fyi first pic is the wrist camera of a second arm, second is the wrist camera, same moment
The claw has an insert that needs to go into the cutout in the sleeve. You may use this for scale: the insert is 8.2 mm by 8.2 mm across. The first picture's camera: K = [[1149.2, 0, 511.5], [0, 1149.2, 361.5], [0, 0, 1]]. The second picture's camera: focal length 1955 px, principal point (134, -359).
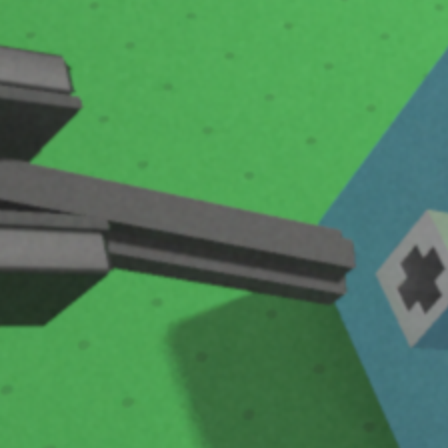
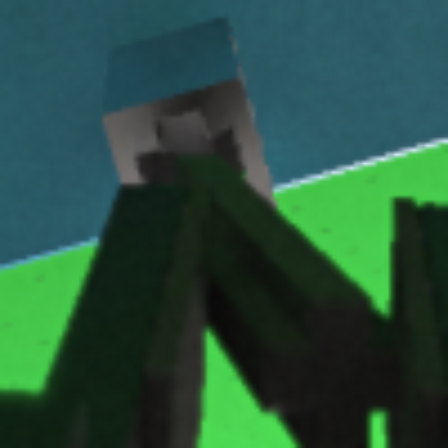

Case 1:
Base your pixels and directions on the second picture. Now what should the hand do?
Tilt the insert's rear end 7.0° left and 5.6° toward the bottom of the picture, pivoting on its tip. Roll it 18.3° counterclockwise, as seen from its rear end. Then guide it straight in.
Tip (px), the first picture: (339, 268)
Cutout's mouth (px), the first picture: (419, 279)
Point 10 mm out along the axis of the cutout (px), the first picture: (355, 271)
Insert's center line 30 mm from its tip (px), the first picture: (80, 218)
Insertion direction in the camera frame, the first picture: [0.70, 0.04, 0.72]
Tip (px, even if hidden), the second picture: (194, 206)
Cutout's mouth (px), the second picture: (190, 165)
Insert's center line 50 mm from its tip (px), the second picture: (328, 365)
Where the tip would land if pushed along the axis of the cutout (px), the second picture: (191, 166)
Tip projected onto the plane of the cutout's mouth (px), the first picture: (419, 278)
